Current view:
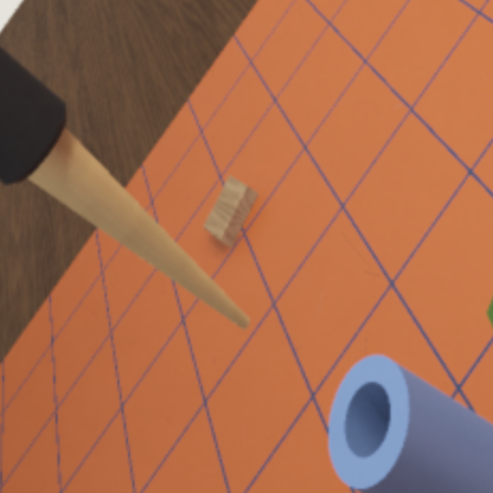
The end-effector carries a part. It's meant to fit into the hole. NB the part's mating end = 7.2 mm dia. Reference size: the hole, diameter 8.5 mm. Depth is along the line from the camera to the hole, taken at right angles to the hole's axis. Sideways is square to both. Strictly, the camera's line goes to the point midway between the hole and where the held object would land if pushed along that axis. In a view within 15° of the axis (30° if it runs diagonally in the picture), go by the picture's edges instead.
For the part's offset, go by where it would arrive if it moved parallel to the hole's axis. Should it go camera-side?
No.

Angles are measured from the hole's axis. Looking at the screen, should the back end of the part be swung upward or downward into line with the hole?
downward

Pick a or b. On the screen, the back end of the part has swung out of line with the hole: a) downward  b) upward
b

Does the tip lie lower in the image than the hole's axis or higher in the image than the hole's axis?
Higher

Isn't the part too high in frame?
Yes
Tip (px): (245, 323)
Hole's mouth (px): (367, 418)
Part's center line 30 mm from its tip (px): (65, 168)
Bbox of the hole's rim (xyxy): [344, 381, 390, 457]
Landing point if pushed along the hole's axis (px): (386, 411)
